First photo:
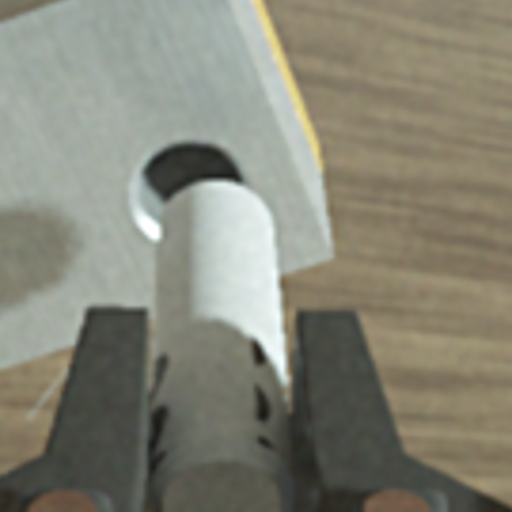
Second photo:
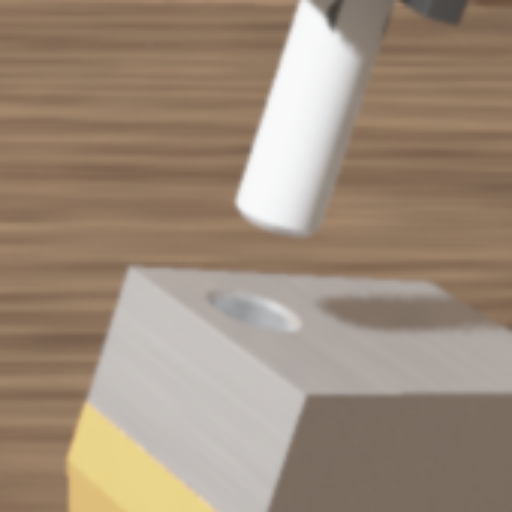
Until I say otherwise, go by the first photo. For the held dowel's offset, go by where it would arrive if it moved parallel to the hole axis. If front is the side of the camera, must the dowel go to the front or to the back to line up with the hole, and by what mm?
To the back, 3.9 mm.

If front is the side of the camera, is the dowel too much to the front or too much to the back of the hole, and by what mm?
Too much to the front, 3.9 mm.

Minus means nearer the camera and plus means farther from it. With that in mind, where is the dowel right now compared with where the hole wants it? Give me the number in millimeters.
-3.9 mm

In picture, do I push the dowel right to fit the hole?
No

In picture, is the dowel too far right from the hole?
Yes
